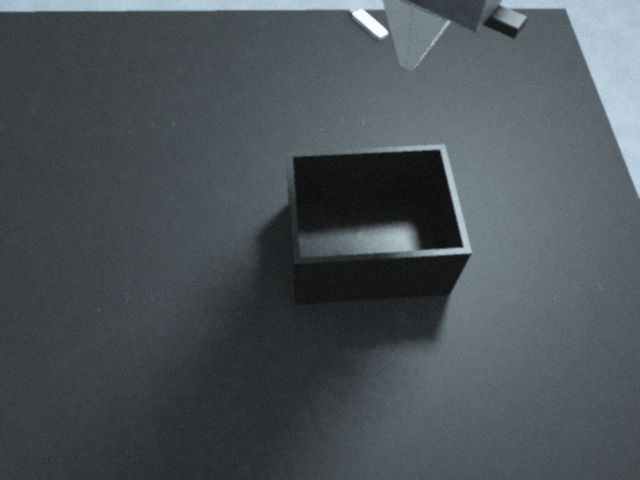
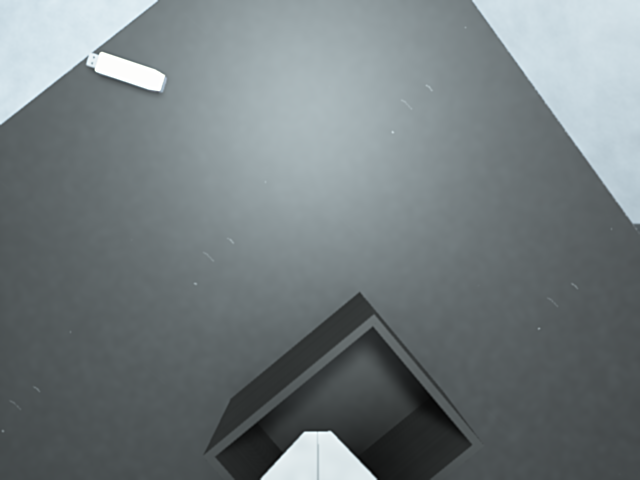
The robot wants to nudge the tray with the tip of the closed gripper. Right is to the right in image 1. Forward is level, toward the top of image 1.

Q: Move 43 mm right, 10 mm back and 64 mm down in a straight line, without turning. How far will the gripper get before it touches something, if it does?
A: All the way
